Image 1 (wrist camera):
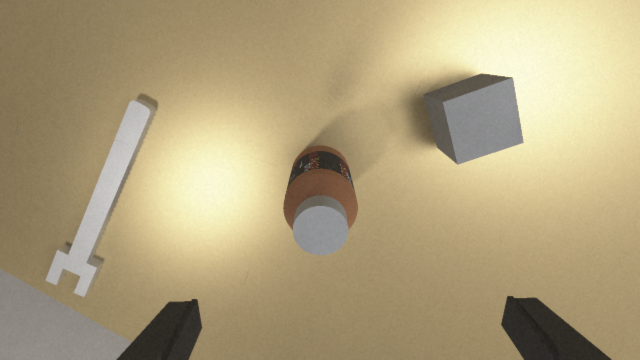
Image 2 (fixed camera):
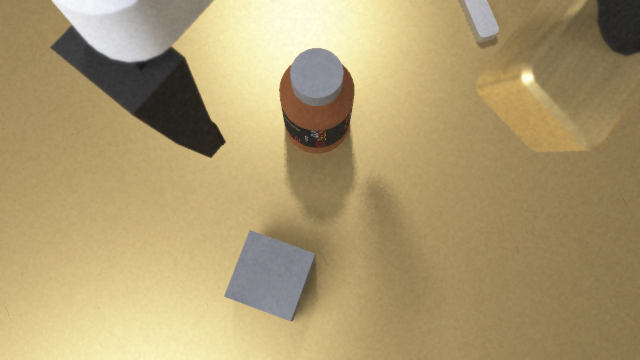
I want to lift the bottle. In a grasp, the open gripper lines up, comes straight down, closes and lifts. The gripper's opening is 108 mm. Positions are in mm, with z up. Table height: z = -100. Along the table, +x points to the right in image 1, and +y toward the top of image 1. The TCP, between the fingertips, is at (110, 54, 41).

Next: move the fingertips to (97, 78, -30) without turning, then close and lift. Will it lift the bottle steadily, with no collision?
No.

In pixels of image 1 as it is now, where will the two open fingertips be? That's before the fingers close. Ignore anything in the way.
(215, 180) and (421, 177)
